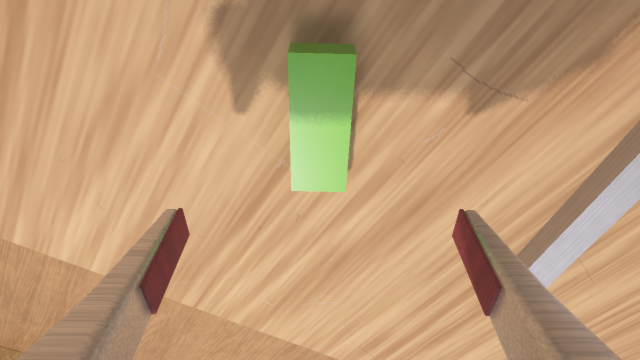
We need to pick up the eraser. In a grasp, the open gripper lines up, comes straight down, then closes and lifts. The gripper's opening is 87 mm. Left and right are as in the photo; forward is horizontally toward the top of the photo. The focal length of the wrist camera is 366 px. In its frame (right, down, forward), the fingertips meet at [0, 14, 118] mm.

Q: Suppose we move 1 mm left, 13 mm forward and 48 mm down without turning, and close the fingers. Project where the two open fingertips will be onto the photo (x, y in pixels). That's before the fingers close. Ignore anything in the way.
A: [213, 119] and [425, 120]

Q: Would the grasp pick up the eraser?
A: Yes

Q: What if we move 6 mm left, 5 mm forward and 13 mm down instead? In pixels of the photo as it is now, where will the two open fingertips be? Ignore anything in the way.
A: [178, 184] and [430, 185]

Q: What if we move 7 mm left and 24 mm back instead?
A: [182, 271] and [422, 272]

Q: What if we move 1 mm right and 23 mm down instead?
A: [206, 181] and [438, 182]

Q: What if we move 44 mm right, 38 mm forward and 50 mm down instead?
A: [323, 57] and [554, 58]

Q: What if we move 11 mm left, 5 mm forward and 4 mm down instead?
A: [153, 199] and [420, 201]

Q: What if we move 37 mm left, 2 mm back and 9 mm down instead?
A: [90, 208] and [339, 209]

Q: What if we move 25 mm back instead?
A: [200, 272] and [440, 274]
